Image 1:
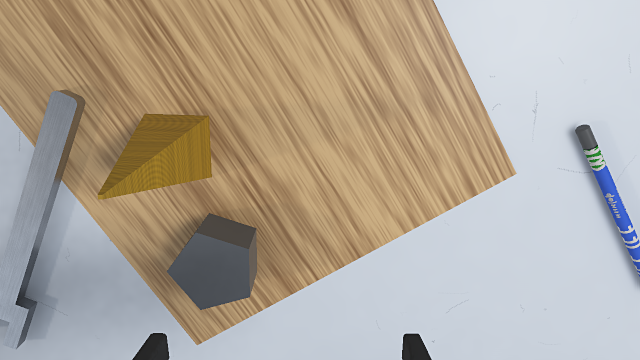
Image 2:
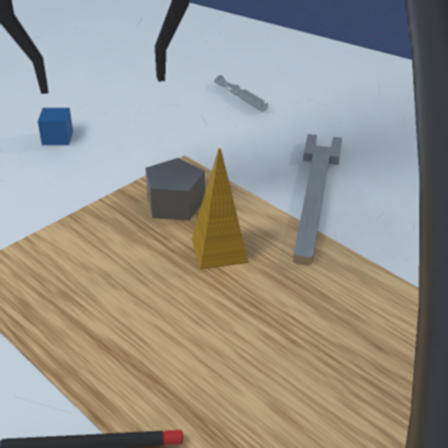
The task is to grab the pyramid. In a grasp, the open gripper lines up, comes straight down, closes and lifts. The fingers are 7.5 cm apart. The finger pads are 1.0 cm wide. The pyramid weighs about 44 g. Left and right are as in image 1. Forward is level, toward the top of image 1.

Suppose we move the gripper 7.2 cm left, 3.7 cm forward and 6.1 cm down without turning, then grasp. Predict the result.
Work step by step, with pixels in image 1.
Open fingertips: [42, 182] and [214, 182]
Their height above the table: 7.5 cm
Way in: clear.
The fingers overlap it by 2.0 cm from their tips.
Width at the pads: 0.9 cm
Once gripped, the pads press on it about 10° from head-on.
Weight: about 44 g
Center of mass: [164, 155], 0.0 cm horizontally from the middle of where it's gripped
The pads can hold that.
Answer: It's held firmly, and lifts cleanly.
